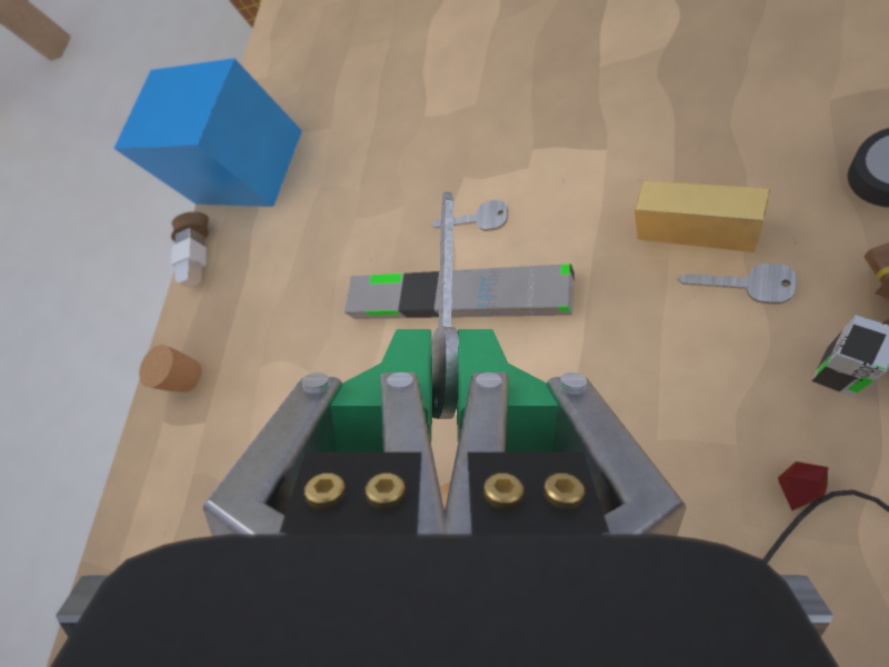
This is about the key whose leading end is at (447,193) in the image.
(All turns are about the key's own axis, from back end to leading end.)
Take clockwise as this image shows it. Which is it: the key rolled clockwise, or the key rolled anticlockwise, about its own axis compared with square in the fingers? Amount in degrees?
12° clockwise
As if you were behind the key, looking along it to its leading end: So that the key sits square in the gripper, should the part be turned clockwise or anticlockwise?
Anticlockwise
